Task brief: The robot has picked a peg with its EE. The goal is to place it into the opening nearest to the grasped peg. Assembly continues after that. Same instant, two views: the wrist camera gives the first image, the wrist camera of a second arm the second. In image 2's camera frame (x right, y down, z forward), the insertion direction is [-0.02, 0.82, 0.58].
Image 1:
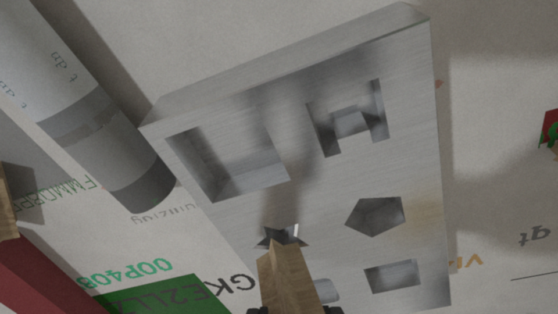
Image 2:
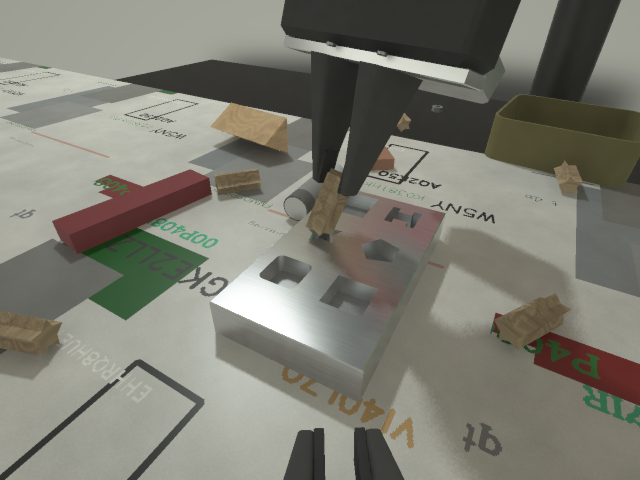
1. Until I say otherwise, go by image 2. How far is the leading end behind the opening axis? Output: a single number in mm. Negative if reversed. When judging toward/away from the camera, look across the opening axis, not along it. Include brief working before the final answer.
Image 2: leading end at (318, 228), opening at (323, 232)
Image 1: leading end at (279, 256), opening at (280, 241)
Let g be the gap along the axis, d the offset away from image 2's camera, and s the offset to the right in image 2
s ≈ -3.1 mm
In image 2 it looks 2.4 mm out along the axis: 0.83 g + 0.56 d = 2.4
In image 1 it looks 5.8 mm out along the axis: 0.79 g - 0.41 d - 0.45 s = 5.8
Solving: g = 4.4 mm, d = -2.2 mm
Answer: -2.2
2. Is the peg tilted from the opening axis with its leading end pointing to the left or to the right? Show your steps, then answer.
Leading end at (318, 228)
30 mm back along its center line: (337, 184)
If it were straight, that would be at (319, 183)
The difference has a component of 18.1 px to the right
At about 1.76 px/mm, that's 18.1 / 1.76 = 10.3 mm
Its back end leans asin(10.3 / 30) = 20° that way, so its leading end points to the left
Answer: left
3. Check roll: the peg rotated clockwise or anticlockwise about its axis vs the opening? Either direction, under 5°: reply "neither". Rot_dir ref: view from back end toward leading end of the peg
clockwise
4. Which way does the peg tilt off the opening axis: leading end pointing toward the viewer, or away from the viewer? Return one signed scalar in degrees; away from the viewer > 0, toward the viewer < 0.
-7
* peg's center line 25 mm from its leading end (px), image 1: (292, 306)
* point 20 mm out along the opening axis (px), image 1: (281, 290)
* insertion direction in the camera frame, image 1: [-0.01, -0.60, 0.80]
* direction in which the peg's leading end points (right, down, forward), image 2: [-0.36, 0.82, 0.45]
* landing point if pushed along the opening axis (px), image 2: (318, 234)
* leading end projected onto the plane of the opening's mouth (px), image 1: (279, 247)
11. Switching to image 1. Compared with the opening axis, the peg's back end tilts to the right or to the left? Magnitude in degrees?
right, 9°
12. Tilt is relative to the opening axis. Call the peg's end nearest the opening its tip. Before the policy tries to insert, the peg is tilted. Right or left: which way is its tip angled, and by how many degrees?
Left, 9 degrees
